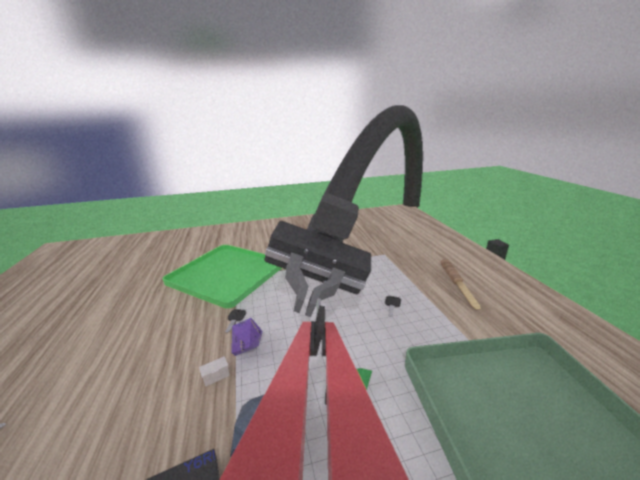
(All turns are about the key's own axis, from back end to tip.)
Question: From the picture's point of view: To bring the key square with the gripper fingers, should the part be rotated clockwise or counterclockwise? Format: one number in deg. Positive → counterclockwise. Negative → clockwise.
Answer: 12
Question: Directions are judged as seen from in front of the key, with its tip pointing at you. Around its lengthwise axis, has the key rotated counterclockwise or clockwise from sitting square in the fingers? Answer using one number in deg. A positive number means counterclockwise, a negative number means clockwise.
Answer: 12
